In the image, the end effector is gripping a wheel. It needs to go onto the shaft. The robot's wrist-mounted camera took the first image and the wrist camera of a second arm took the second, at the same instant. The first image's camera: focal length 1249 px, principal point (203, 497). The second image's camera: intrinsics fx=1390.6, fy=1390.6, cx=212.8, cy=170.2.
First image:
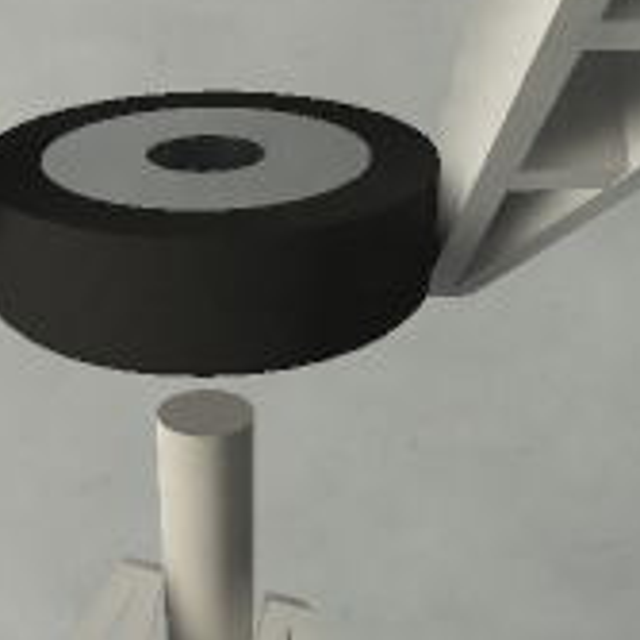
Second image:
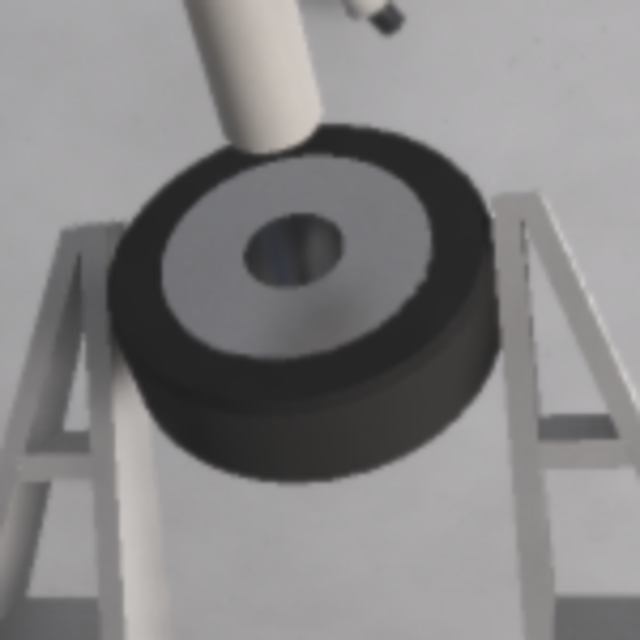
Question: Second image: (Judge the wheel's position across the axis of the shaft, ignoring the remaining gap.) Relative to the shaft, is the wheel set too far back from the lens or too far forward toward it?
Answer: Too far forward toward the lens, 2.3 mm.

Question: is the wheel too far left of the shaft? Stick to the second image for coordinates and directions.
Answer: yes

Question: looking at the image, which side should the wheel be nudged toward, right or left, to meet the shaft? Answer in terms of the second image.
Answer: right
